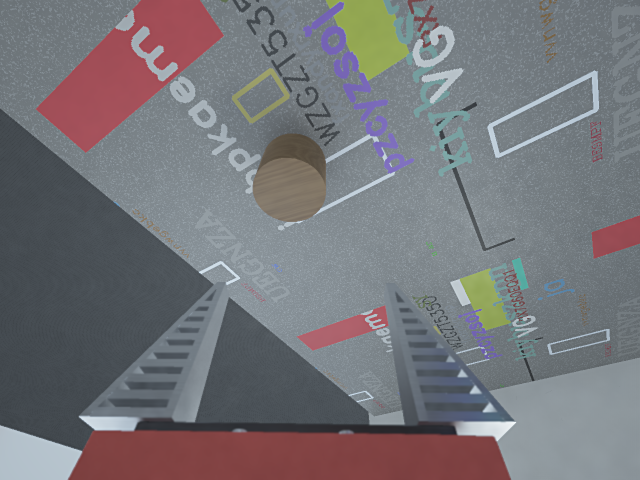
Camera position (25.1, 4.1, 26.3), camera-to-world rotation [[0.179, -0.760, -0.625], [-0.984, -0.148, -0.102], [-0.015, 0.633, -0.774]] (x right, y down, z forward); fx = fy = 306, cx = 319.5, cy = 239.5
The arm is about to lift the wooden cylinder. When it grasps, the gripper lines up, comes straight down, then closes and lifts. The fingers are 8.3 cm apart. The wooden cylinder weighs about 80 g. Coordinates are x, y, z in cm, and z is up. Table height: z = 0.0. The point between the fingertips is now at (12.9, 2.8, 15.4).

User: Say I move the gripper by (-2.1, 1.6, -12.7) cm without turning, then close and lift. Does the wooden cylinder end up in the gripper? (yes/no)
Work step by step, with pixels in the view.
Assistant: Open fingertips: (245, 194) and (338, 194)
Their height above the table: 2.7 cm
Way in: clear.
The fingers overlap it by 2.3 cm from their tips.
Width at the pads: 5.5 cm
Once gripped, the pads press on it about 15° from head-on.
Weight: about 80 g
Center of mass: (292, 177), 1.5 cm horizontally from the middle of where it's gripped
The pads can hold that.
Answer: yes

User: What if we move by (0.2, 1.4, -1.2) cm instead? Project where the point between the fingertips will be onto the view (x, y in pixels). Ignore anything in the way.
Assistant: (282, 266)

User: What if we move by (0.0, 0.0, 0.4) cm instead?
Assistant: (305, 294)

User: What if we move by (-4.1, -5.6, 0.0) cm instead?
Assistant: (383, 343)

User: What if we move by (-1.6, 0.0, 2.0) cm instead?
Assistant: (299, 338)

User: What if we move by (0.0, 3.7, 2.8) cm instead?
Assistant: (220, 326)

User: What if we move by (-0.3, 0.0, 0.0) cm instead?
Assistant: (305, 292)

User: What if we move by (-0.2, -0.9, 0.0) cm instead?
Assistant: (321, 293)

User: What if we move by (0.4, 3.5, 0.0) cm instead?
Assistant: (238, 274)
